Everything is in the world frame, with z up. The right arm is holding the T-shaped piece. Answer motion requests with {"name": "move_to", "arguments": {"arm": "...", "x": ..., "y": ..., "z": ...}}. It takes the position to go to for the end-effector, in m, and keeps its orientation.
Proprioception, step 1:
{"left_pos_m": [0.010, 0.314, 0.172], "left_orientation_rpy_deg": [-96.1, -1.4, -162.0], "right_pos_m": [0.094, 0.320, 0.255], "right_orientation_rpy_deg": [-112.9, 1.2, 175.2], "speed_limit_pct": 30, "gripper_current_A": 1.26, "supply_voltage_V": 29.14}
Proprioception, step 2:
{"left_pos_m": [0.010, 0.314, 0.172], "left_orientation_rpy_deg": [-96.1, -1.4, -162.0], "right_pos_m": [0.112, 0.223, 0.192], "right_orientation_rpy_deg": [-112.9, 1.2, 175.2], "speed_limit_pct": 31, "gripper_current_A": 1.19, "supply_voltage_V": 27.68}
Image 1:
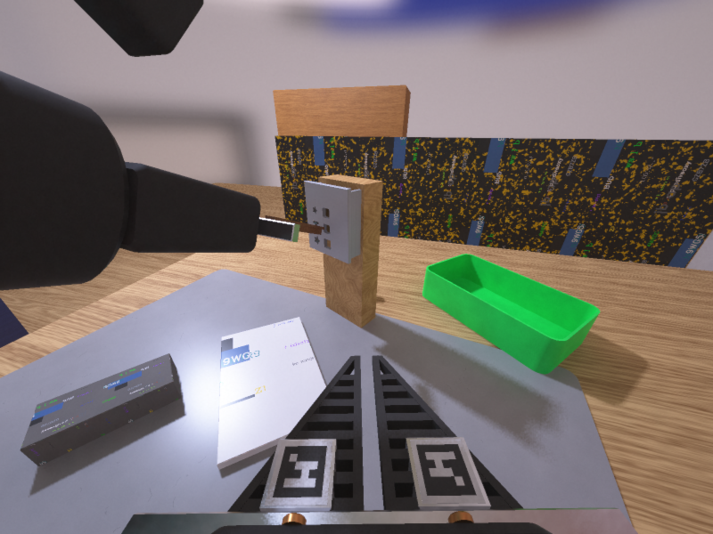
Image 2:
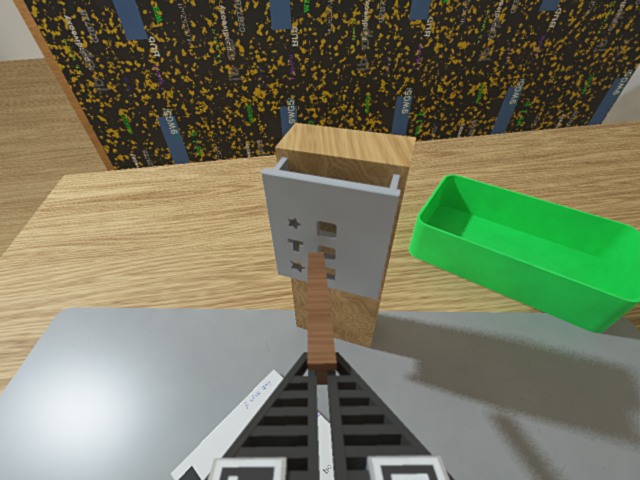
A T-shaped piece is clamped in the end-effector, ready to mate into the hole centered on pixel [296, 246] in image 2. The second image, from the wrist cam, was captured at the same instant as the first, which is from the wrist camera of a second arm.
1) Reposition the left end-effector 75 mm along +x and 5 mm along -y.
{"name": "move_to", "arguments": {"arm": "left", "x": 0.085, "y": 0.309, "z": 0.172}}

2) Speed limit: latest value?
31%

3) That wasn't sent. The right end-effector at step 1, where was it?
[0.094, 0.320, 0.255]
